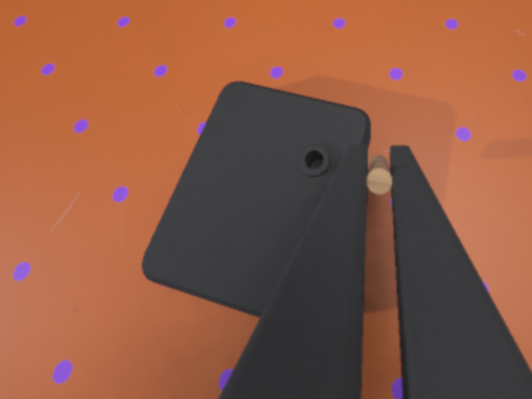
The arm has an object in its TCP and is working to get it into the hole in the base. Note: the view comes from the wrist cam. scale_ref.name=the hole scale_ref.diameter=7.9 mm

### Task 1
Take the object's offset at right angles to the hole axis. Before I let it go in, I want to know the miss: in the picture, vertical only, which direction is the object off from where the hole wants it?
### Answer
Down
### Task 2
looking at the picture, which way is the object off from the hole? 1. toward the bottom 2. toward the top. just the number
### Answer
1
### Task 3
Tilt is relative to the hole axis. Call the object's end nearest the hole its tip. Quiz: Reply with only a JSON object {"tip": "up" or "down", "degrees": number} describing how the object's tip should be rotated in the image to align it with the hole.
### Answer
{"tip": "down", "degrees": 20}
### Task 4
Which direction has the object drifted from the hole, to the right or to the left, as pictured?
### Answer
It has drifted to the right.
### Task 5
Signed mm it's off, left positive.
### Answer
-27.0 mm
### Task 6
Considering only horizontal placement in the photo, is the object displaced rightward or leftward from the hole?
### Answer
It's displaced rightward.
